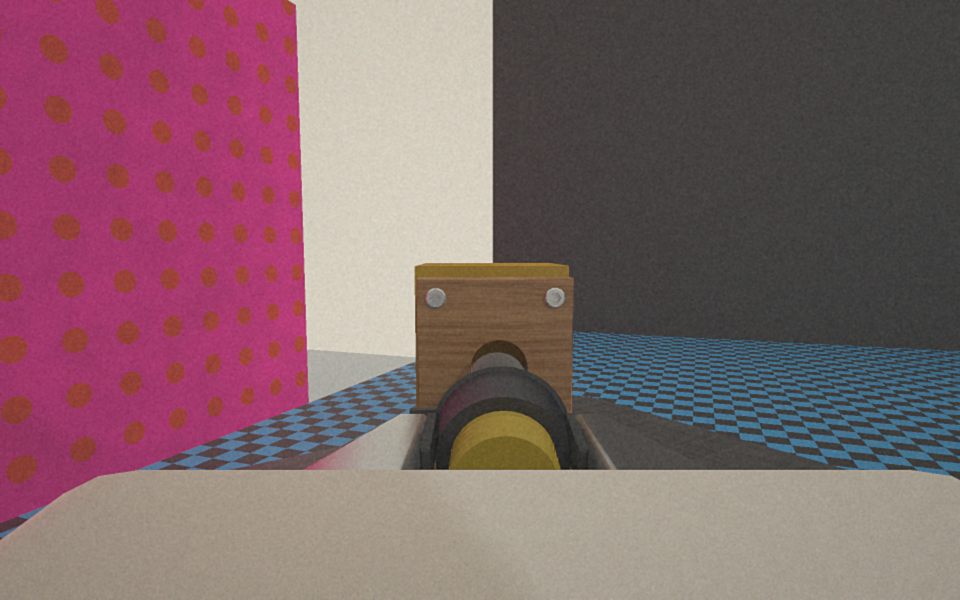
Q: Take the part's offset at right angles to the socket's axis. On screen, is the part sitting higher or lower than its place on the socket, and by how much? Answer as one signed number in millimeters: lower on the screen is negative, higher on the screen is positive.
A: -2 mm
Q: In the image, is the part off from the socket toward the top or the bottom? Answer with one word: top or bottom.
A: bottom
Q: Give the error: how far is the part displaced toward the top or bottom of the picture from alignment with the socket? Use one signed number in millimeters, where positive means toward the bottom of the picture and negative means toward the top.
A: +2 mm
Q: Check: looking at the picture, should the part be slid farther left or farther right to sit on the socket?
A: Farther right
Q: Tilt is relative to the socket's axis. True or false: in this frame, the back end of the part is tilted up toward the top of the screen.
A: False
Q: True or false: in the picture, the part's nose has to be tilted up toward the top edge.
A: False
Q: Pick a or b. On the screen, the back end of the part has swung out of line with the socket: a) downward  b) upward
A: a
